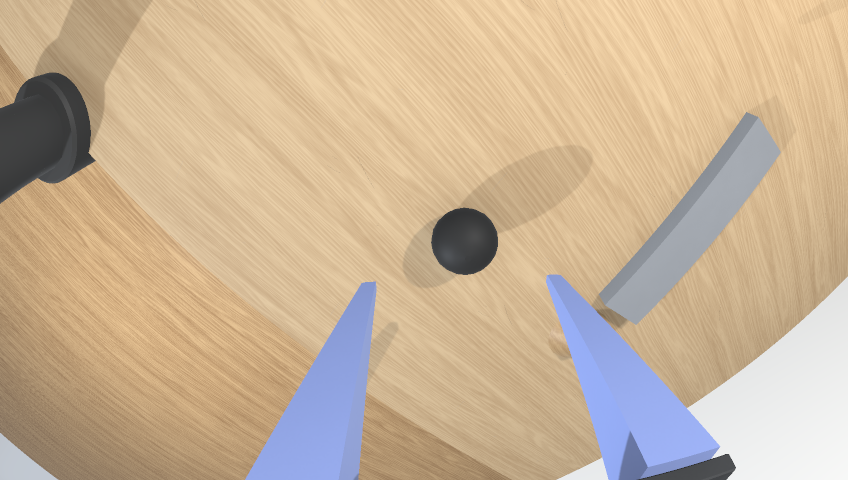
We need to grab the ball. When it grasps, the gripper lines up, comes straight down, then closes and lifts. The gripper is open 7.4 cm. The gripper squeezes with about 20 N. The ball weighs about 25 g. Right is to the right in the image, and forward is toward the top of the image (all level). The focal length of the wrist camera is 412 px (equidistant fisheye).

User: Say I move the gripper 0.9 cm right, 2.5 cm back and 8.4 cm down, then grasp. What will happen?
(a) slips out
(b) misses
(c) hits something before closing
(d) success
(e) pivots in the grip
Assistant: d

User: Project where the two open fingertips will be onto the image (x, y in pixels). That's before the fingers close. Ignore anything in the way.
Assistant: (404, 240) and (519, 236)

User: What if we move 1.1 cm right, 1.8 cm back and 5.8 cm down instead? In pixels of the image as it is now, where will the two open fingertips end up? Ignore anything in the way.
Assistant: (406, 252) and (533, 247)

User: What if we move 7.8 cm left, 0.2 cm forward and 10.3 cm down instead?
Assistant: (276, 191) and (384, 185)

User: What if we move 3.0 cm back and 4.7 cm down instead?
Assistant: (386, 280) and (517, 275)

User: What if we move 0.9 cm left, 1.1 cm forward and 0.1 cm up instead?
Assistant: (352, 265) and (530, 259)
